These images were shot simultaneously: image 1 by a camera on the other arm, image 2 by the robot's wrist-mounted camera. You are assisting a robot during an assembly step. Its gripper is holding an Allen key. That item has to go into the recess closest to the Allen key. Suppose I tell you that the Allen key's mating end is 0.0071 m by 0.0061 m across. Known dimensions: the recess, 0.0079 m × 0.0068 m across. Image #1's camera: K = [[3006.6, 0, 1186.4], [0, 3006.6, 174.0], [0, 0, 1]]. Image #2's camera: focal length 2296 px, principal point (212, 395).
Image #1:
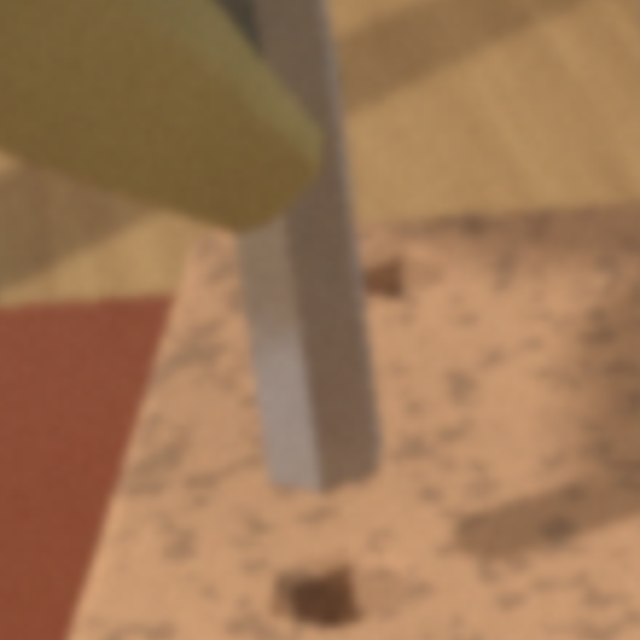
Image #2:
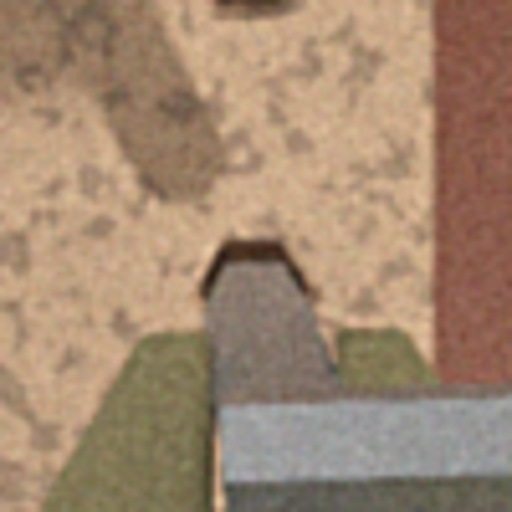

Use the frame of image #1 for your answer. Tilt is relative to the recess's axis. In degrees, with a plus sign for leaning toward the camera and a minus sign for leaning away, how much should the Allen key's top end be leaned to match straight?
-2°

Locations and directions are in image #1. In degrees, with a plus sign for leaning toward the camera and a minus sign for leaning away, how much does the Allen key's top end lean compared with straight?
+2°
